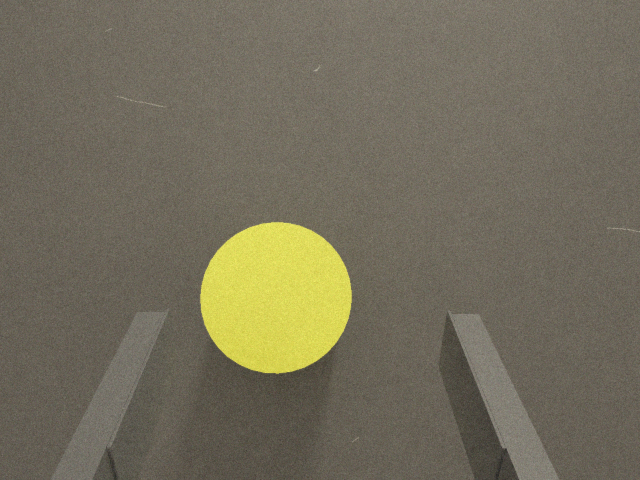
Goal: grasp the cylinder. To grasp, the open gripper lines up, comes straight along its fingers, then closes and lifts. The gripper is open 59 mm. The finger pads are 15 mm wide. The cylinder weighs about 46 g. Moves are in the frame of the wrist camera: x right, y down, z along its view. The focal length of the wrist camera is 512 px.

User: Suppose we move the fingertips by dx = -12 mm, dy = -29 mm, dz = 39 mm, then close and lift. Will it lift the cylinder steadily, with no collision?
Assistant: No.
